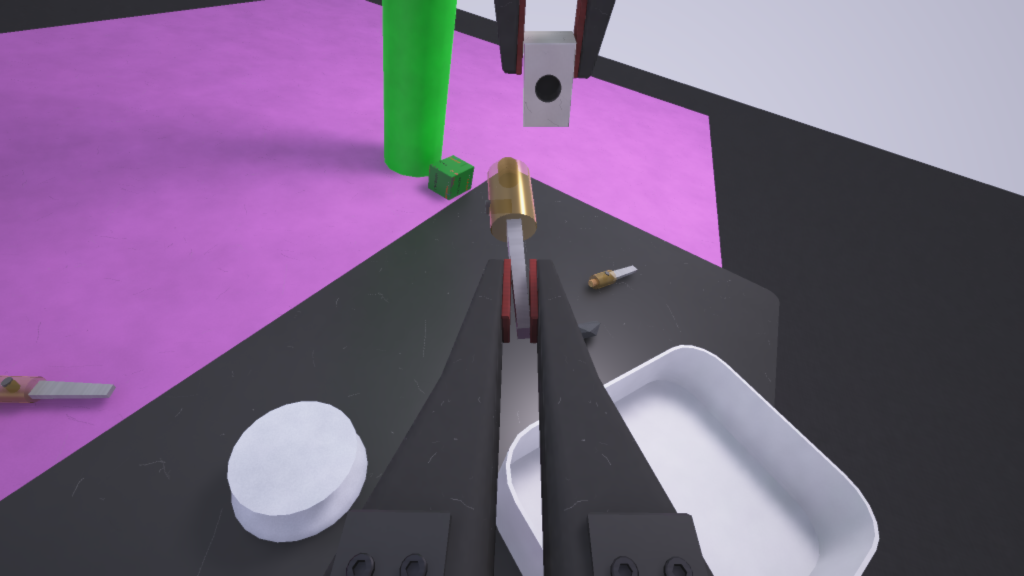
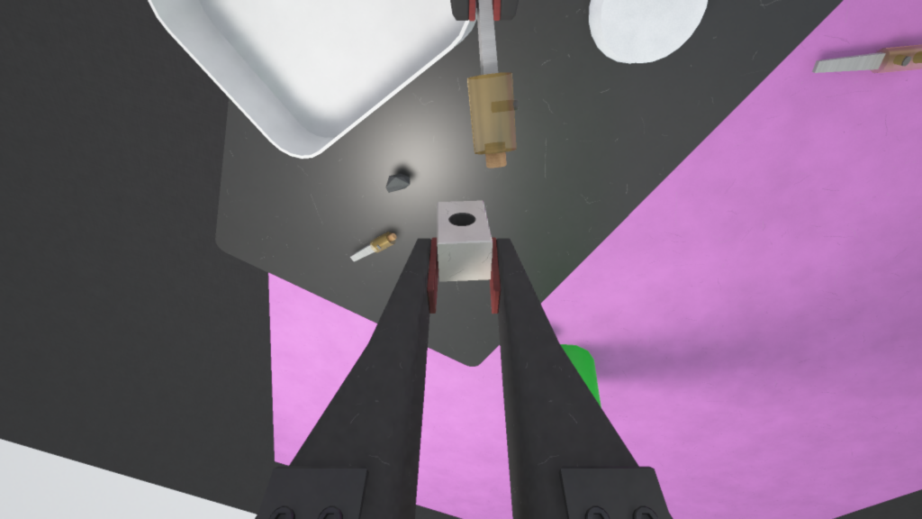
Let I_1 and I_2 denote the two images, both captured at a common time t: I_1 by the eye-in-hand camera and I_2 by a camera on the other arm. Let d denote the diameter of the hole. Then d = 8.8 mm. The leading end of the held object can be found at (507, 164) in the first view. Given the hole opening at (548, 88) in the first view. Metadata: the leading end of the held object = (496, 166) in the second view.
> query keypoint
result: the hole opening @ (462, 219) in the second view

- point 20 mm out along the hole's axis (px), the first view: (550, 110)
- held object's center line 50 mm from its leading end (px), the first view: (517, 270)
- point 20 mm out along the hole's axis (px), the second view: (461, 165)
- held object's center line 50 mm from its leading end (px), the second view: (485, 19)
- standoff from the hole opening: 9.1 mm
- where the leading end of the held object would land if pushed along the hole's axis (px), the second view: (495, 187)
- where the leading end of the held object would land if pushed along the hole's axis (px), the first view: (508, 153)

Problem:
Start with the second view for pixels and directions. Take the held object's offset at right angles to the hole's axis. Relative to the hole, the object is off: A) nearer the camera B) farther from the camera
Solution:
B

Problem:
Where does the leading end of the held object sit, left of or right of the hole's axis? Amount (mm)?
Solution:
right, 12.5 mm

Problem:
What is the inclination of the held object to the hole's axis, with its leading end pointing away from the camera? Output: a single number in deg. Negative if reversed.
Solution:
-14.2

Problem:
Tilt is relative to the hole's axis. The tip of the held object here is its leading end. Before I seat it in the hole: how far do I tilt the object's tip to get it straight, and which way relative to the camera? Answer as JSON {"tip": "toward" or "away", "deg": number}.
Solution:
{"tip": "away", "deg": 14.2}

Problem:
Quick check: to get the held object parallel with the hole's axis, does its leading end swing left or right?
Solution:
left

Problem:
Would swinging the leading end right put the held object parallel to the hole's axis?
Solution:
no
